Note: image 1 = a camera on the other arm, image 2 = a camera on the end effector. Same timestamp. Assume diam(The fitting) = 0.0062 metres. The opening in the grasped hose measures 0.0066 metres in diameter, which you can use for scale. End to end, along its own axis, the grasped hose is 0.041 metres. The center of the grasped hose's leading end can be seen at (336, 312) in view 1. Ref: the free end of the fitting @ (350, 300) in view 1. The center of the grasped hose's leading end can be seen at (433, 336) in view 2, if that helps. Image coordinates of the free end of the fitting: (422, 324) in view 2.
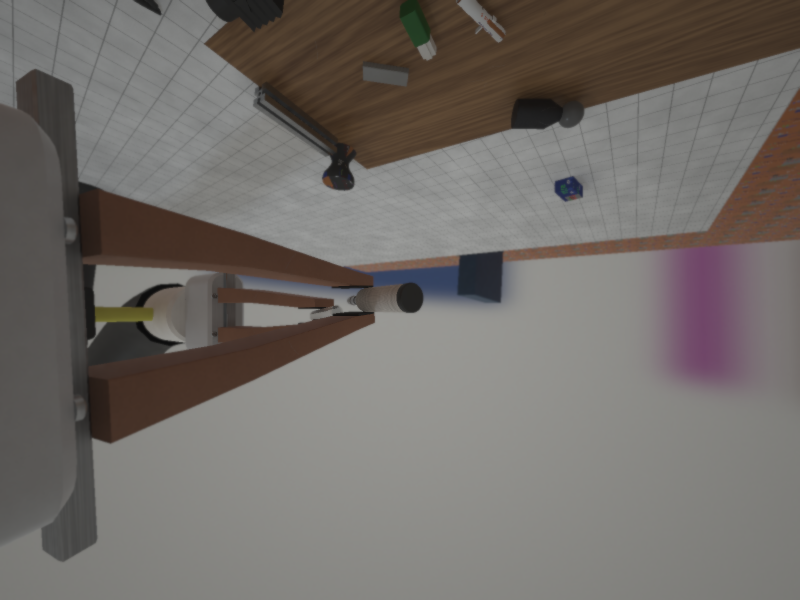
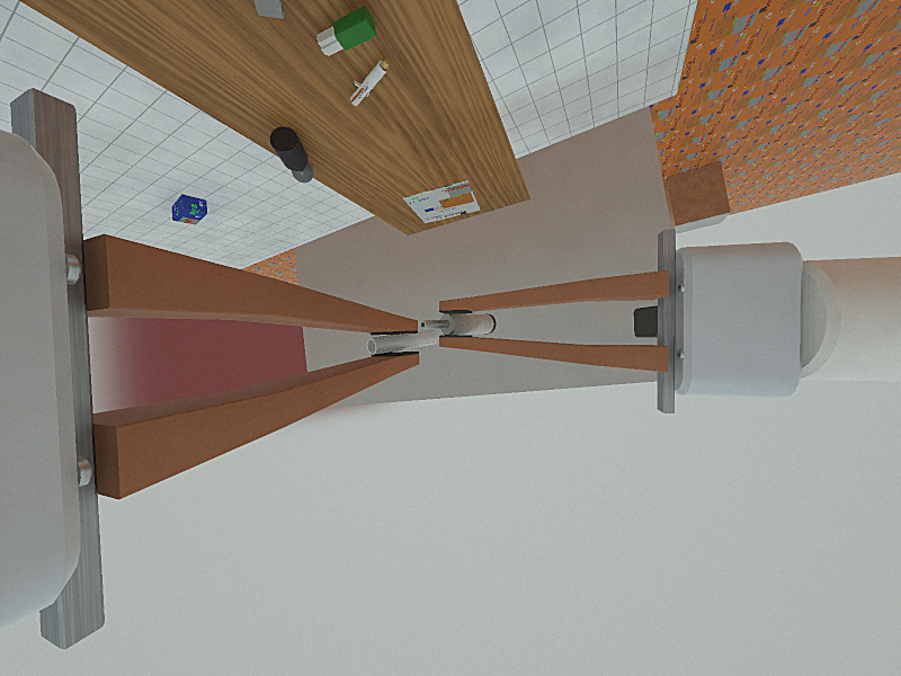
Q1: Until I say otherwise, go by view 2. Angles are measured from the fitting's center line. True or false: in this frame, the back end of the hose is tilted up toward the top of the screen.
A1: False
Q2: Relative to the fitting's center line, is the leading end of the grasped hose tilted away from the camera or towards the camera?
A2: Towards
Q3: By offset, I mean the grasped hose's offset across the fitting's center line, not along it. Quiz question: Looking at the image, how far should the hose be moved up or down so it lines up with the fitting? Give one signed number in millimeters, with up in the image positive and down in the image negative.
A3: +7.1 mm
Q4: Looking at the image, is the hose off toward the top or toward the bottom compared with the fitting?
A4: It's off toward the bottom of the image.
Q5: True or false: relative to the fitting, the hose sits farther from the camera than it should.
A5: False
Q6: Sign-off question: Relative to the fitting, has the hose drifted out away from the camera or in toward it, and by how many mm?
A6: In toward the camera, 9.4 mm
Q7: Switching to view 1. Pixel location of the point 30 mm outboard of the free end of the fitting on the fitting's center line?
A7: (331, 301)
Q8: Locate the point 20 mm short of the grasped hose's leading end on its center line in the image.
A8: (325, 314)
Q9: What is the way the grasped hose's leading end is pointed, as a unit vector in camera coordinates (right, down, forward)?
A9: [0.55, -0.11, -0.83]
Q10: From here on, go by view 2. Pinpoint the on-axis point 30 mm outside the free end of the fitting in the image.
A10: (381, 325)
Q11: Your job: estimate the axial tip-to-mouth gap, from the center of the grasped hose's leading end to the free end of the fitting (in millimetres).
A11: 0.9
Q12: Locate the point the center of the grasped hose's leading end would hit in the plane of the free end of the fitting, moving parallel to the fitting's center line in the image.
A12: (434, 336)
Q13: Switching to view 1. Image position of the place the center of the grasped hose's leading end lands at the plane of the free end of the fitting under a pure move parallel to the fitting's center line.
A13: (337, 312)
